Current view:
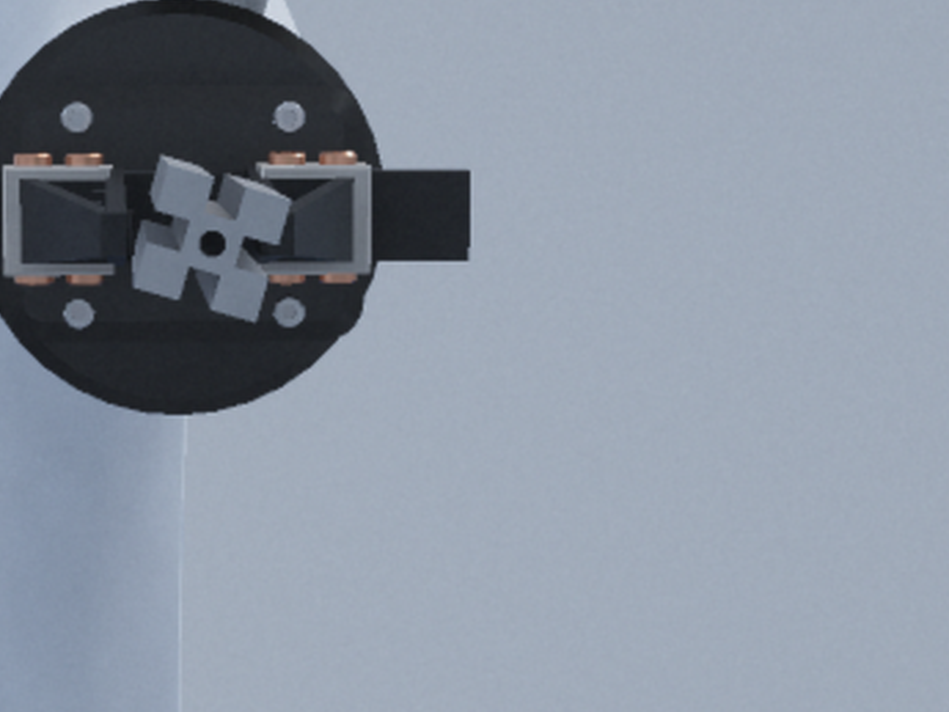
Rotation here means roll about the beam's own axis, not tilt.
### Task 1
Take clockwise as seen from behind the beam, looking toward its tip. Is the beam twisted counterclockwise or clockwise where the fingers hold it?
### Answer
Counterclockwise

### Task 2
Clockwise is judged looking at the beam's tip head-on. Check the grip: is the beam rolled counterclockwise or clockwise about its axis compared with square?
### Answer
Clockwise

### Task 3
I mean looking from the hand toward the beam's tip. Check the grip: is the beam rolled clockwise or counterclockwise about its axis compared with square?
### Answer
Counterclockwise

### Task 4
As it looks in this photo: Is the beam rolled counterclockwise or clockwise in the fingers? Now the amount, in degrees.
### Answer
16° clockwise
